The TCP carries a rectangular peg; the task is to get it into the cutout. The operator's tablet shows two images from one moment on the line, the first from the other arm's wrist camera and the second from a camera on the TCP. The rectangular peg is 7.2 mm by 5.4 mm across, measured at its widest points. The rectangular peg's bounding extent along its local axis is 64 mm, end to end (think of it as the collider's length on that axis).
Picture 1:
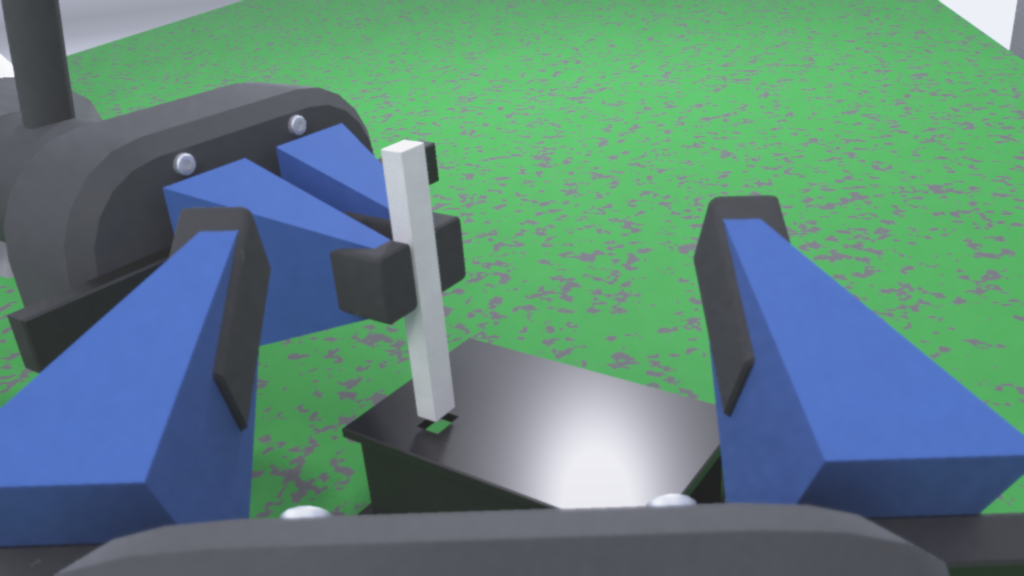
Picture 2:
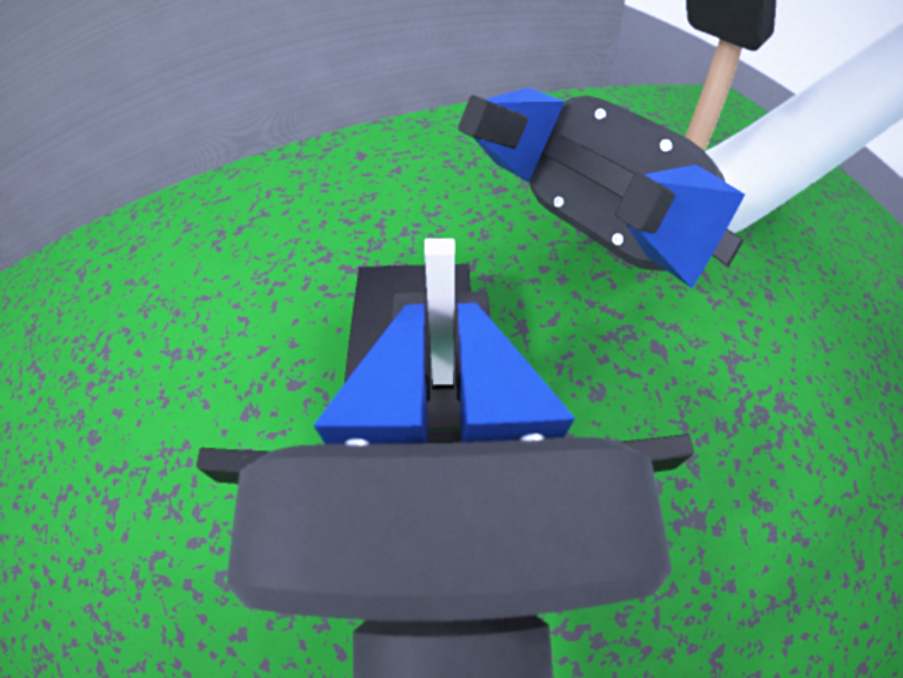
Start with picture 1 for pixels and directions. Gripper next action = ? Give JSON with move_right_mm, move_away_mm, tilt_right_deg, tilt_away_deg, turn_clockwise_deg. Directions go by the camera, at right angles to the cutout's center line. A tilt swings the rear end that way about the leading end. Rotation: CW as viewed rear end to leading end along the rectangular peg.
{"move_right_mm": 0.0, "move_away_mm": 0.1, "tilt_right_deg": 0, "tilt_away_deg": 0, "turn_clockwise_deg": 0}

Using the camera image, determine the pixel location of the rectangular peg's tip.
[436, 411]

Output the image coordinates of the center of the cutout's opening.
[438, 421]

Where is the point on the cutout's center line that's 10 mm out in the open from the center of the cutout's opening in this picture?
[433, 385]

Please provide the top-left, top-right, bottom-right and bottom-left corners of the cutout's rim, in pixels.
[416, 426], [438, 409], [459, 416], [437, 433]

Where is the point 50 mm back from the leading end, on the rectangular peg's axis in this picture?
[410, 211]

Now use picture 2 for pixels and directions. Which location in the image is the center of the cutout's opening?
[442, 381]

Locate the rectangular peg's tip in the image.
[442, 377]

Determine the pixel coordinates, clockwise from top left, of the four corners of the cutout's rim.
[431, 374], [453, 374], [454, 389], [431, 389]

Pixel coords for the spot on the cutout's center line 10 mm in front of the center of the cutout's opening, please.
[442, 367]

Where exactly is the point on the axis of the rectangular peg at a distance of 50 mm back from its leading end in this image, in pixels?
[440, 284]

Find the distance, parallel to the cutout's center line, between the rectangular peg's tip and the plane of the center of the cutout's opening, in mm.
3 mm

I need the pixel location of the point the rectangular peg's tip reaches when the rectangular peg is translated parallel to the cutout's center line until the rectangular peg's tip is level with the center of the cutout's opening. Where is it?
[443, 381]

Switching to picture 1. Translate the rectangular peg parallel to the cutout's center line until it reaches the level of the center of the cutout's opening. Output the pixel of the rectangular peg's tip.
[437, 421]
